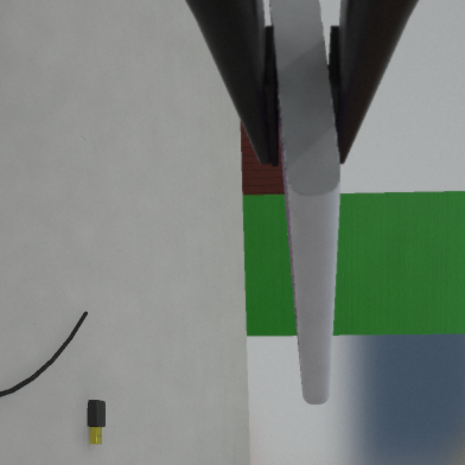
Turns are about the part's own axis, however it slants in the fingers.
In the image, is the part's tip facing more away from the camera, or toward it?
away

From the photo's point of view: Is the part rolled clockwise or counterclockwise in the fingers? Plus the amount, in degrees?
counterclockwise, 5°

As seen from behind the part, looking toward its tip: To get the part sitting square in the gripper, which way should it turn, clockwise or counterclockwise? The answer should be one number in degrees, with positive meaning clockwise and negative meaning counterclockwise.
5

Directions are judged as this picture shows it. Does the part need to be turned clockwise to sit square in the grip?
yes
